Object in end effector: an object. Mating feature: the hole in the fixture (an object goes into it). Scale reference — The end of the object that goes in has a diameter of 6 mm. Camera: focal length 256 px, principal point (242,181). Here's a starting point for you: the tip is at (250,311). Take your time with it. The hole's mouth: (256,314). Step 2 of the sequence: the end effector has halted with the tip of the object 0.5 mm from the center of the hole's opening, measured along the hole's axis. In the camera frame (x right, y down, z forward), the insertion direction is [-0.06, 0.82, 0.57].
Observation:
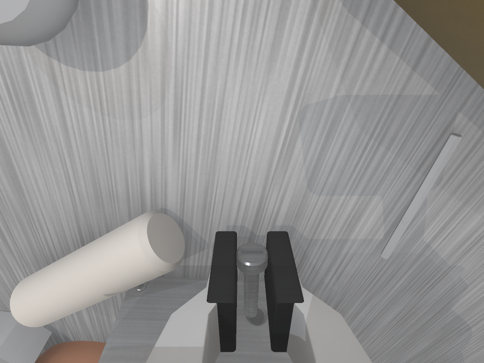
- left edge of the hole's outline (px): (248,312)
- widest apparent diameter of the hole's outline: 17 px
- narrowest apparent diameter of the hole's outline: 16 px
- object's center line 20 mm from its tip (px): (251,278)
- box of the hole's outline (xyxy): [248, 306, 264, 322]
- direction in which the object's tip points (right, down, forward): [0.00, 0.87, 0.49]
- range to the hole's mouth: 12.1 cm
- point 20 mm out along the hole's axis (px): (261,286)
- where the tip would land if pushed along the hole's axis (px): (250,312)
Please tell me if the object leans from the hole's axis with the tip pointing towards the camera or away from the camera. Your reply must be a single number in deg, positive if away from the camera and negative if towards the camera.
-5
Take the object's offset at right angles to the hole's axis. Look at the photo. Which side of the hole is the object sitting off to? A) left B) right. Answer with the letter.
A
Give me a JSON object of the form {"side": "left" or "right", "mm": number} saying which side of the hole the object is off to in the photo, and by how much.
{"side": "left", "mm": 2.6}
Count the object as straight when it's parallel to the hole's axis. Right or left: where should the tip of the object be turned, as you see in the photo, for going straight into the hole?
left
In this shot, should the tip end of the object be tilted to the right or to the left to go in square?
It should be tilted to the left.
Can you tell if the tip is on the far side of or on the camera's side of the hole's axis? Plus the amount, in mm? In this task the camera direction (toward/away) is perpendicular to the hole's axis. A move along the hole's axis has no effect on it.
0.4 mm to the far side
